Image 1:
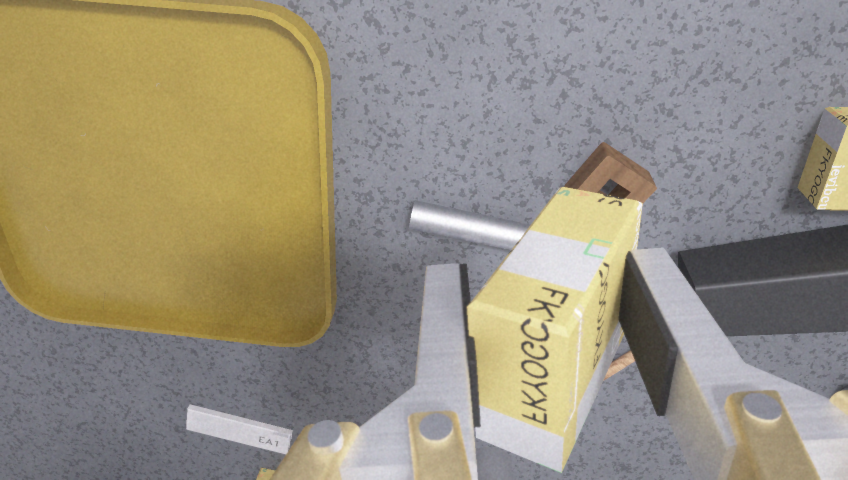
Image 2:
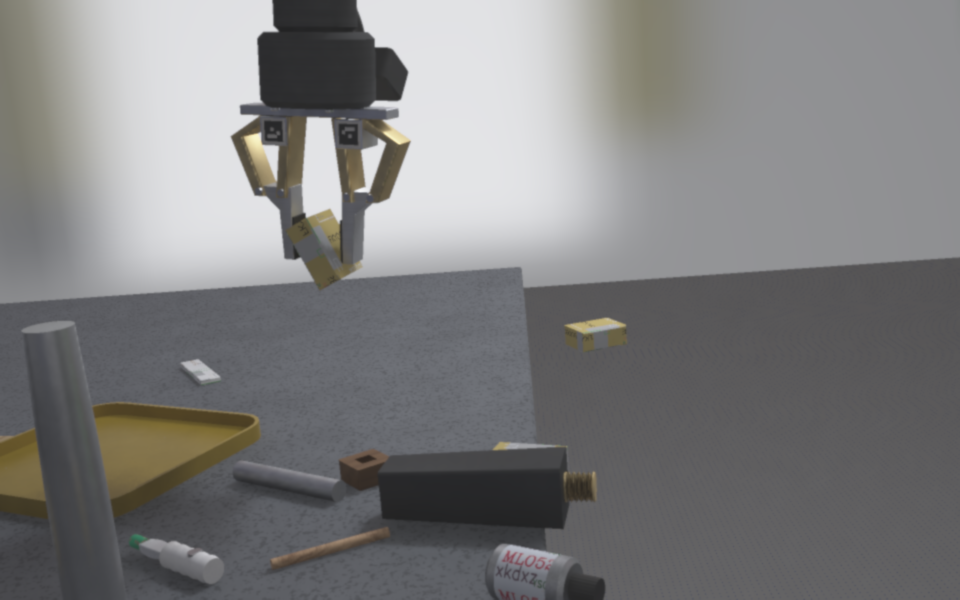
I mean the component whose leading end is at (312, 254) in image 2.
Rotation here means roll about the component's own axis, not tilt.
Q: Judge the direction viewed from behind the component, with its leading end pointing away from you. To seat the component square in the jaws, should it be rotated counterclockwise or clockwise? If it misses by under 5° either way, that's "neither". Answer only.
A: counterclockwise

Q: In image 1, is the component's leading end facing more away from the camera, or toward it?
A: away

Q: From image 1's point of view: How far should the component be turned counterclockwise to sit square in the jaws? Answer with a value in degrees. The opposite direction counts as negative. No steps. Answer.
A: +31
